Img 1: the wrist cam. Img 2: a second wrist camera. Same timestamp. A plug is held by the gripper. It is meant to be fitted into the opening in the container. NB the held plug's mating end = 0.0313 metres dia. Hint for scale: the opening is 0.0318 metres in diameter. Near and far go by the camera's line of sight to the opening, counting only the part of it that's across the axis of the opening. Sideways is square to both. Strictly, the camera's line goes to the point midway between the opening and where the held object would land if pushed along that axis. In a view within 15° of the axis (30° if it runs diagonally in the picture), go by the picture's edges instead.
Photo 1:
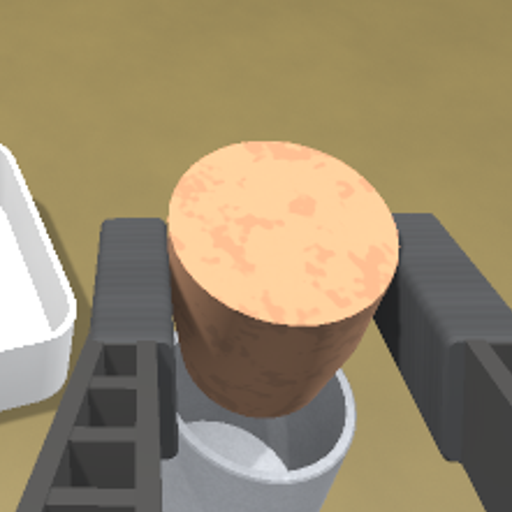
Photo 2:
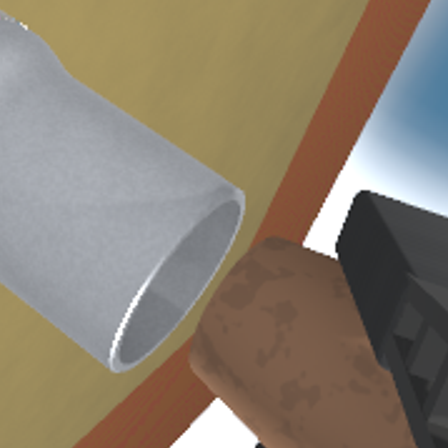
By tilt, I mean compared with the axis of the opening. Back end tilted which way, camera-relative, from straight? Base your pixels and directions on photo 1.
Toward the camera.

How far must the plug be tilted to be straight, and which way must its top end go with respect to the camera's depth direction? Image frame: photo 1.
9 degrees, top end away from the camera

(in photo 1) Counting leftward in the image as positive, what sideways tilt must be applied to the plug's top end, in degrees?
-2°
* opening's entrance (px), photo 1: (255, 387)
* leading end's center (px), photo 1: (253, 348)
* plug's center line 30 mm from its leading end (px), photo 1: (276, 246)
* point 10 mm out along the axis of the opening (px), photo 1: (267, 352)
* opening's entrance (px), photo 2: (181, 283)
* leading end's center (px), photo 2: (239, 305)
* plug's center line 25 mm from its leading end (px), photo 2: (378, 397)
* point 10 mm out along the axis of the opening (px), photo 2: (232, 320)
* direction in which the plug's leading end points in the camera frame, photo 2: [-0.74, -0.44, 0.51]
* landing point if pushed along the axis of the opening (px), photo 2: (190, 270)
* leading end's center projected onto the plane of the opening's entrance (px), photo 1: (242, 381)
